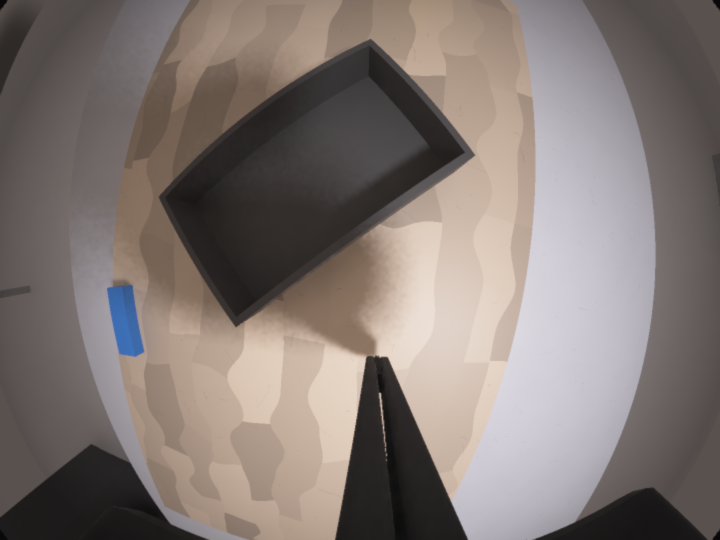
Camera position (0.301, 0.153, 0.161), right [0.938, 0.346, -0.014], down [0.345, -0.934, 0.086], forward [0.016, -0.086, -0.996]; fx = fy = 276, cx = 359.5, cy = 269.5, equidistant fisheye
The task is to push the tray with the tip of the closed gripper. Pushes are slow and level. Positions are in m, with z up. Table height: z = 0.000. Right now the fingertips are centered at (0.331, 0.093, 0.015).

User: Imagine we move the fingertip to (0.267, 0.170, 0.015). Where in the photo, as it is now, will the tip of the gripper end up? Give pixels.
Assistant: (315, 194)

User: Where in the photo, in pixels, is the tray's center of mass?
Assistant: (308, 177)

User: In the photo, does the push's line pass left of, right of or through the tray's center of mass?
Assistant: Through it

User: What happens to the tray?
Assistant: It slides along with almost no turn.
